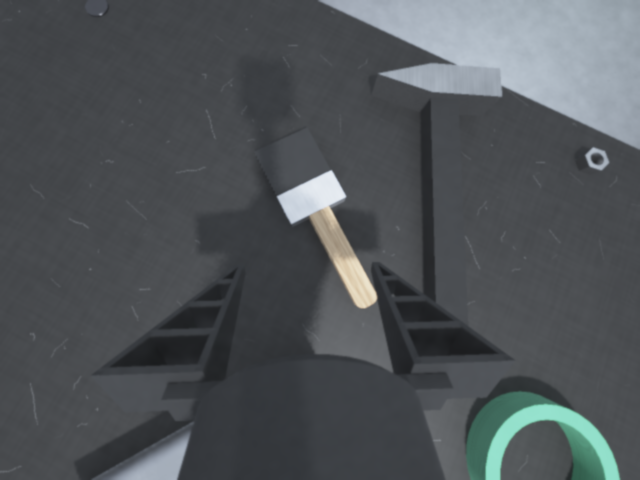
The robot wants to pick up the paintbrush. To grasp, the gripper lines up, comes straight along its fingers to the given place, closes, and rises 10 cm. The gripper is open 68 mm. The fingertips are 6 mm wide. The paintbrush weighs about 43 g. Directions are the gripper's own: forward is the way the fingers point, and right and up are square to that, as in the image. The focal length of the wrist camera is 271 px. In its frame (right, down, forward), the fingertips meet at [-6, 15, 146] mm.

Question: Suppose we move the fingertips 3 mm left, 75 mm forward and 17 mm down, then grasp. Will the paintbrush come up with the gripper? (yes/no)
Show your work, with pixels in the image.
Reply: Open fingertips: [261, 221] and [347, 220]
Their height above the table: 19 mm
Way in: clear.
Between the pads: nothing. They close 5 mm short of it.
Answer: no

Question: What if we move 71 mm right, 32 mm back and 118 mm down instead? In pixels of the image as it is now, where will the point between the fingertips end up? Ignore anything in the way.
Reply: [411, 421]

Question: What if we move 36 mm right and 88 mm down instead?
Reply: [358, 357]

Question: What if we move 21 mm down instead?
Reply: [309, 295]

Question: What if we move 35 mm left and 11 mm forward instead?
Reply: [246, 256]
